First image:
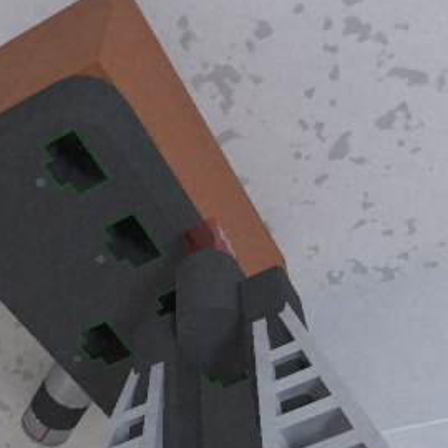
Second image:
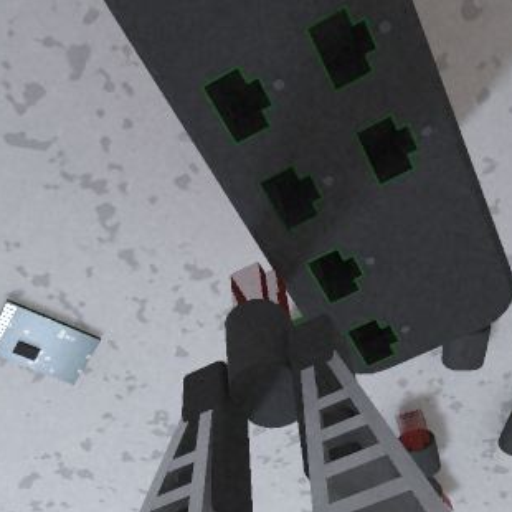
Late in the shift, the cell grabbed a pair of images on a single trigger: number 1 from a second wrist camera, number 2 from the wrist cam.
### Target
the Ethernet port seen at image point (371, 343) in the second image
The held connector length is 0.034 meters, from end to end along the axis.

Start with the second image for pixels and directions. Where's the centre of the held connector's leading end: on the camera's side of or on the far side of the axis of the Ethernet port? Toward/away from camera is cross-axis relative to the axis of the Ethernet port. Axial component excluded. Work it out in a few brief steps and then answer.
The second image: tip at [257, 287], Ethernet port at [371, 343]
The first image: tip at [212, 242], Ethernet port at [76, 163]
Let g be the gap along the axis, d the offset away from the second image's camera, and s the offset to the right in the second image
s ≈ -22.5 mm
In the second image it looks -18.3 mm out along the axis: 0.65 g + 0.76 d + 0.08 s = -18.3
In the first image it looks 8.7 mm out along the axis: 0.46 g - 0.76 d + 0.45 s = 8.7
Solving: g = 2.1 mm, d = -23.5 mm
So: Camera's side
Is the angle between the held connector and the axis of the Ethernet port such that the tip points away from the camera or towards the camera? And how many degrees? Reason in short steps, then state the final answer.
If it were straight, the held connector would be seen about 34° from end-on
It's seen about 35° from end-on
Its rear end leans 35 - 34 = 1° away from the camera, so its tip points towards the camera
So: Towards, 1°
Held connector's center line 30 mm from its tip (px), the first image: [217, 330]
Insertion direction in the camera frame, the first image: [-0.07, -0.59, 0.81]
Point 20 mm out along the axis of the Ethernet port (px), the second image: [388, 401]
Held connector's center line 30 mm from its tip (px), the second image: [268, 382]
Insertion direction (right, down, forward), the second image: [-0.08, -0.61, 0.79]
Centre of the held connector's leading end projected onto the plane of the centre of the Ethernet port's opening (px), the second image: [256, 281]
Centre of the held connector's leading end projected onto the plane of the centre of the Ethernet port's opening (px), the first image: [211, 237]
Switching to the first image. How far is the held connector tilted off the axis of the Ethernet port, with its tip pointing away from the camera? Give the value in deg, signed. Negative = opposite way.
1
